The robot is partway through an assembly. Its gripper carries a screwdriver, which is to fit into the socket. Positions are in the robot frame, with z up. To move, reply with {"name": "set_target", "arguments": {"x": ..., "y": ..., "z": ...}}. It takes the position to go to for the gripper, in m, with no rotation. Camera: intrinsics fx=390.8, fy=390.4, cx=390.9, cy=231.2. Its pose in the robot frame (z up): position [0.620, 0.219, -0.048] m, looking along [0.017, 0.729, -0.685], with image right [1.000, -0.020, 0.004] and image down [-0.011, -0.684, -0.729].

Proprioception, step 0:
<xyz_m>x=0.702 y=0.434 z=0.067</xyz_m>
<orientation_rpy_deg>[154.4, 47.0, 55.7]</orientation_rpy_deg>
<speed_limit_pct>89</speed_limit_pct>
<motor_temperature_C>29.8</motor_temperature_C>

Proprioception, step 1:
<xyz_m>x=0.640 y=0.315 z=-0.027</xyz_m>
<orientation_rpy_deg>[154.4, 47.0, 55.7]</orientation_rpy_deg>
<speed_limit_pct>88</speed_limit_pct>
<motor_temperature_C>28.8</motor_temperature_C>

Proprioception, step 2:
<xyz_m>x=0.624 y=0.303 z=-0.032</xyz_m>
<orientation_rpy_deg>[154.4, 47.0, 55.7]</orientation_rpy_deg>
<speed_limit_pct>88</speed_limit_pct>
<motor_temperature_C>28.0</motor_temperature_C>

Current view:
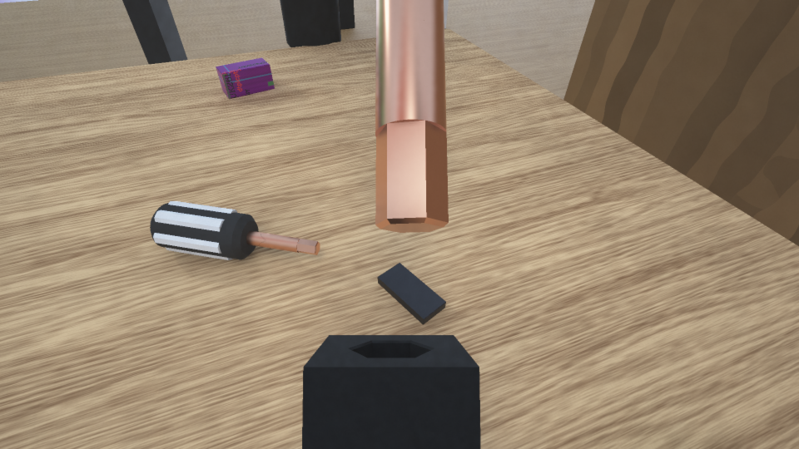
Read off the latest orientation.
[154.4, 47.0, 55.7]

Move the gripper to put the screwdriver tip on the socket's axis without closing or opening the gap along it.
{"name": "set_target", "arguments": {"x": 0.622, "y": 0.303, "z": -0.032}}

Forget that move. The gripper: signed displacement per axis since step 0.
x=-0.078 y=-0.131 z=-0.099
